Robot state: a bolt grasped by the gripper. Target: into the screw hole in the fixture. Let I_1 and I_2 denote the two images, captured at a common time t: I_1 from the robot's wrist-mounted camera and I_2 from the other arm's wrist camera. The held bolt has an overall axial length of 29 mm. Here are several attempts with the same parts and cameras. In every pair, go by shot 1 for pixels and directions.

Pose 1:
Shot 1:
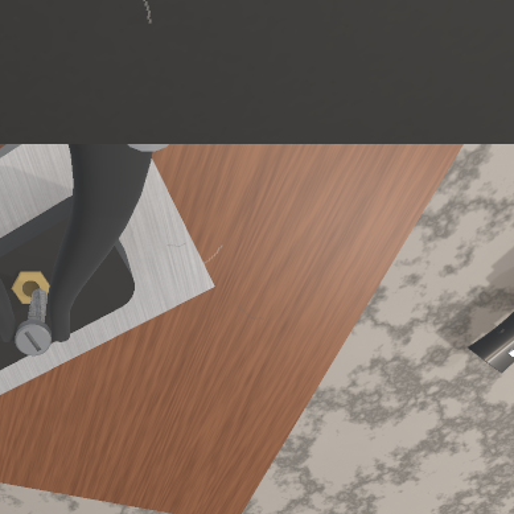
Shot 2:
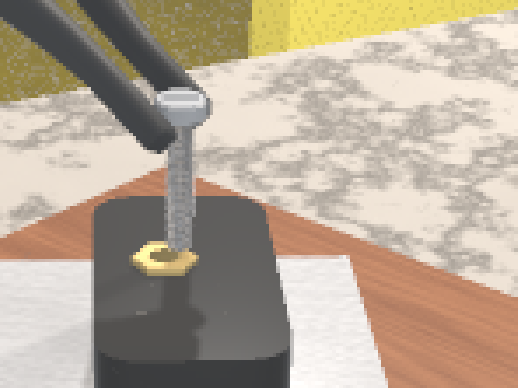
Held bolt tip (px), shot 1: (39, 295)
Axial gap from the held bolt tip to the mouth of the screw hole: 1.3 mm

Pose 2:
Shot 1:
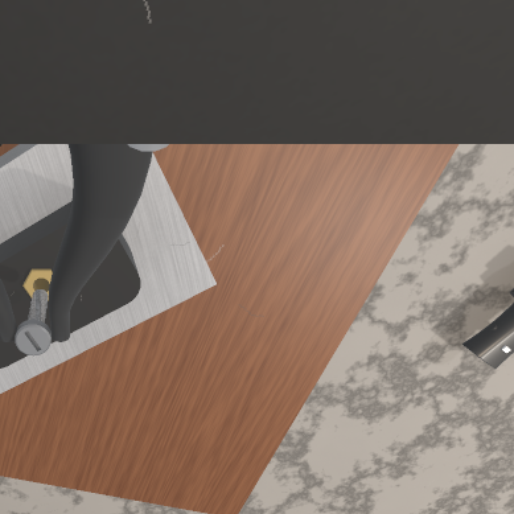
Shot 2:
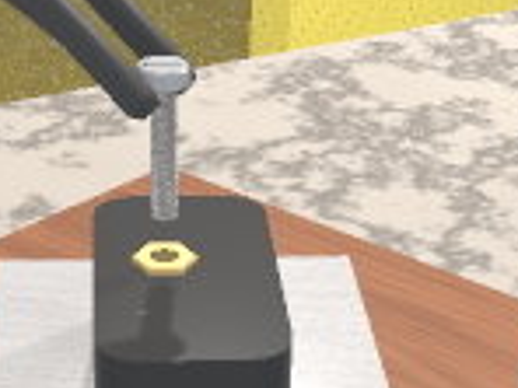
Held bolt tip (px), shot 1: (40, 296)
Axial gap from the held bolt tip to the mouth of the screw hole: 8.1 mm

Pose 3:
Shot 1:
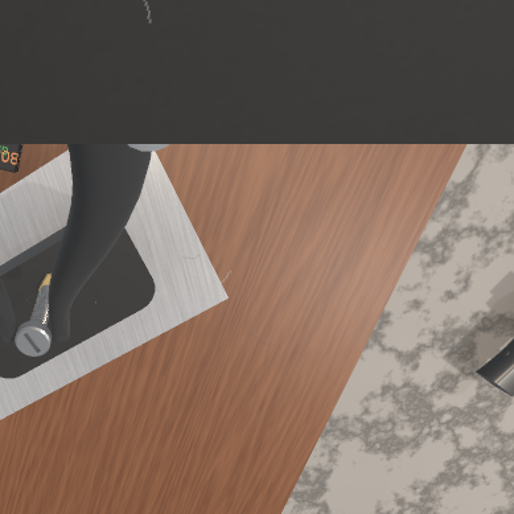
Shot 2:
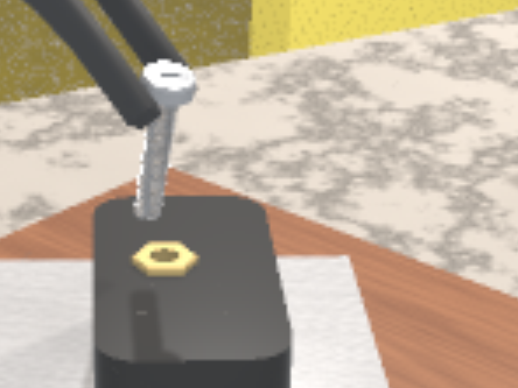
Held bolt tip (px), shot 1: (47, 291)
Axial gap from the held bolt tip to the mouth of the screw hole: 9.2 mm
